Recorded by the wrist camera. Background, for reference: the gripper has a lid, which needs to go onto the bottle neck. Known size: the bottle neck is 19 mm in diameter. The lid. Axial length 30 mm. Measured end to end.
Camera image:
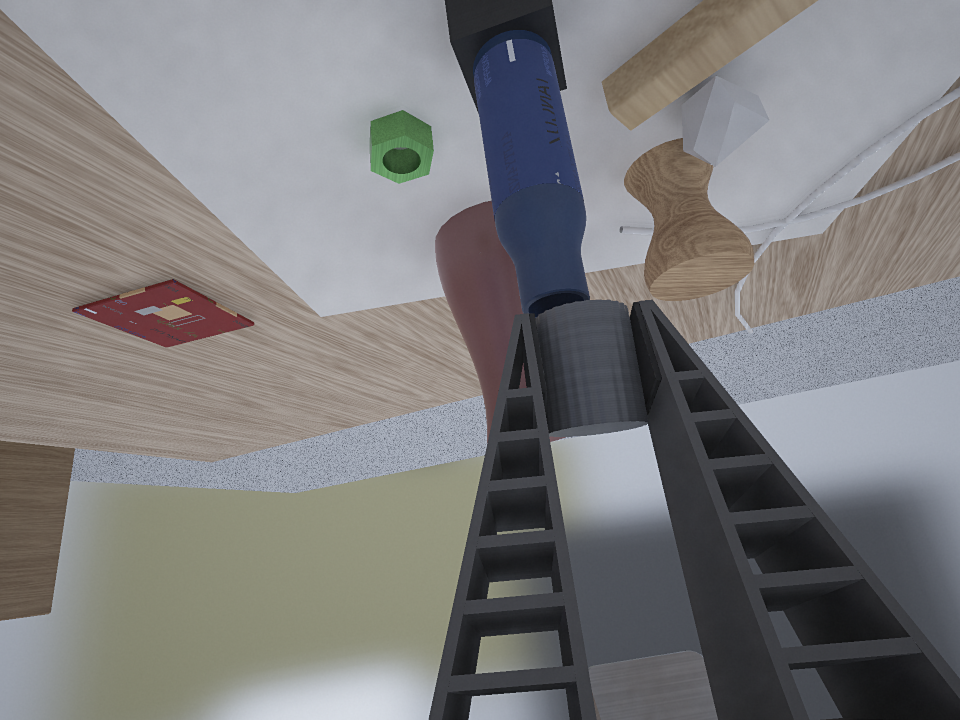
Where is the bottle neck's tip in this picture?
[556, 306]
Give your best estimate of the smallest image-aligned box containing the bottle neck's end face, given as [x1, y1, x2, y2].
[522, 290, 590, 320]
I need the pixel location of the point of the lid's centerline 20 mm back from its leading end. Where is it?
[590, 390]
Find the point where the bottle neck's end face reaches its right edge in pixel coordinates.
[590, 299]
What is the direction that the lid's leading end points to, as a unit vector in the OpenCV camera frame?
[-0.09, -0.96, 0.26]
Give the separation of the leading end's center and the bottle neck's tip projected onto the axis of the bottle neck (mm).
6
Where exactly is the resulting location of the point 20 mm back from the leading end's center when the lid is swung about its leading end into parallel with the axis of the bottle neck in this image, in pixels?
[593, 388]
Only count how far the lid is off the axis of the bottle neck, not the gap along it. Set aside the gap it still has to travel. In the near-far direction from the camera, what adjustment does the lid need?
Move it farther from the camera.
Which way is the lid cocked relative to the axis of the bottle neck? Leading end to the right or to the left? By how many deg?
2.3 degrees right
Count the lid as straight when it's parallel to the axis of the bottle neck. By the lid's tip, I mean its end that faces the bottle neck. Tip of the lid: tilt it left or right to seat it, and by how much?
Left by 2.3°
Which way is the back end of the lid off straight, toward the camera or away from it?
Away from the camera, by 4.5°.
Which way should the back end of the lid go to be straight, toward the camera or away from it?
Toward the camera, by 4.5°.
